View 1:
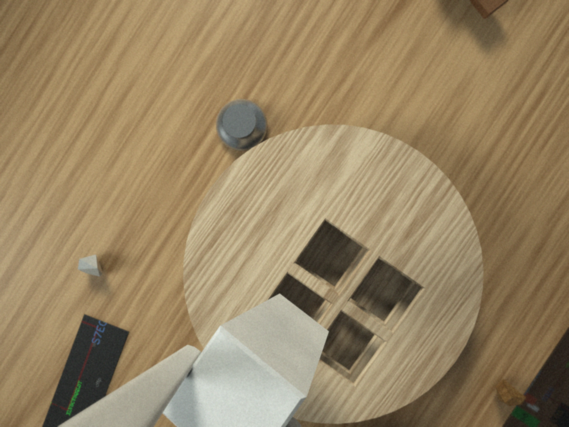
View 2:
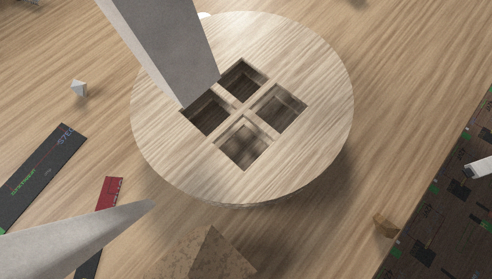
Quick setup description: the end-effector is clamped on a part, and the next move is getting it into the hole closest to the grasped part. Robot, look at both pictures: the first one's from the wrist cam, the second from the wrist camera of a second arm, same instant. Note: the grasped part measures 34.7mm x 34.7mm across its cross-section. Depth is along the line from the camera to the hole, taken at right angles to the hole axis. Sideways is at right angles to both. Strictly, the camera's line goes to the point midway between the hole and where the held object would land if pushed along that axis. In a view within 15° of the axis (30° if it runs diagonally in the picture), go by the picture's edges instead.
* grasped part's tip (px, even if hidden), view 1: [286, 336]
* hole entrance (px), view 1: [294, 310]
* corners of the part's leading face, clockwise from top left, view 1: [280, 296], [326, 331], [293, 377], [249, 341]
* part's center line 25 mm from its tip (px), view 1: [277, 347]
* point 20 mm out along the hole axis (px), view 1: [294, 318]
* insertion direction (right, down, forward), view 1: [0.02, -0.01, 1.00]
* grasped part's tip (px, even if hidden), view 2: [189, 83]
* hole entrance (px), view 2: [207, 110]
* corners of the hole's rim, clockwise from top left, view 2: [179, 111], [208, 86], [236, 109], [206, 136]
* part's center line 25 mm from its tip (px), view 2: [174, 56]
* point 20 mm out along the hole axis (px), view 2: [203, 98]
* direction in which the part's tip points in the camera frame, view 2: [0.18, 0.49, 0.85]
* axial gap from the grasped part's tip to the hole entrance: 43.4 mm
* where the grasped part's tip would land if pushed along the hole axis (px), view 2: [202, 112]
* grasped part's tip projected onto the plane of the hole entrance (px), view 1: [287, 314]
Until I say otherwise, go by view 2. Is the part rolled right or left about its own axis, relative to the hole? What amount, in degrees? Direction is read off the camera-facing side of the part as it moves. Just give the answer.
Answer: 0°
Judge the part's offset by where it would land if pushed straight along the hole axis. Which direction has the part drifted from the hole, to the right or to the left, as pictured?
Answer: It has drifted to the left.
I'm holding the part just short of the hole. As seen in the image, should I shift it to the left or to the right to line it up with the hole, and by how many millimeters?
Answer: To the right, 5.4 mm
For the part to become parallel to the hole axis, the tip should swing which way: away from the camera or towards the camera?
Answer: away
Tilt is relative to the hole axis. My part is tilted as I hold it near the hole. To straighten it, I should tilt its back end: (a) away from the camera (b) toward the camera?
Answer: b
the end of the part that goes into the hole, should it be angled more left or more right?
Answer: left
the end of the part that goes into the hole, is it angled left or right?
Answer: right
